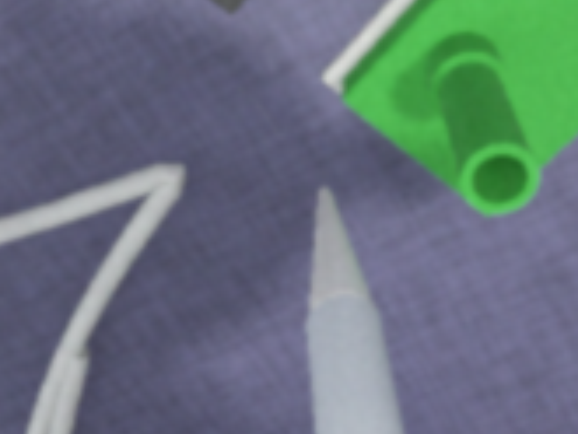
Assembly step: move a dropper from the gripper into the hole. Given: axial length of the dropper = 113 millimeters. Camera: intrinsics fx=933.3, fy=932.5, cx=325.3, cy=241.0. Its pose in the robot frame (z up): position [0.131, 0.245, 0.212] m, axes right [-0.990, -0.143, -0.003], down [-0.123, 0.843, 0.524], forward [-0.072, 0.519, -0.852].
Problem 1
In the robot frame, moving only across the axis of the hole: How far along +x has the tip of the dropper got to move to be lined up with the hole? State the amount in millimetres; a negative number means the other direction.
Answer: -33.0
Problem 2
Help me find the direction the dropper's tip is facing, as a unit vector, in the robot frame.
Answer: [0.07, 0.03, -1.00]
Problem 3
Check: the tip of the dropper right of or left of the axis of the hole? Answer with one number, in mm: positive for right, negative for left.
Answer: -33.7
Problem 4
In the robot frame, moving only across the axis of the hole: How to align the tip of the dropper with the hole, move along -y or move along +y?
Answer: -y
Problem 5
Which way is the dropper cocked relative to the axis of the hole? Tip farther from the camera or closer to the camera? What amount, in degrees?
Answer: 0 degrees
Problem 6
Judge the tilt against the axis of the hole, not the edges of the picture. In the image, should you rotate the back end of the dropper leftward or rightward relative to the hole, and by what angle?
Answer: Leftward, 4°
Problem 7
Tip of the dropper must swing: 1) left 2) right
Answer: 2
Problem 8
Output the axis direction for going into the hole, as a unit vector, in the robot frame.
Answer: [0.00, 0.00, -1.00]
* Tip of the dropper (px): (324, 192)
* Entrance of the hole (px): (499, 179)
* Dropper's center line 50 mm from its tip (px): (347, 349)
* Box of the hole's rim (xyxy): [471, 153, 528, 204]
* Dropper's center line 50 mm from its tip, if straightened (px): (323, 354)
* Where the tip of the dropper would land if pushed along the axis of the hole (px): (324, 192)
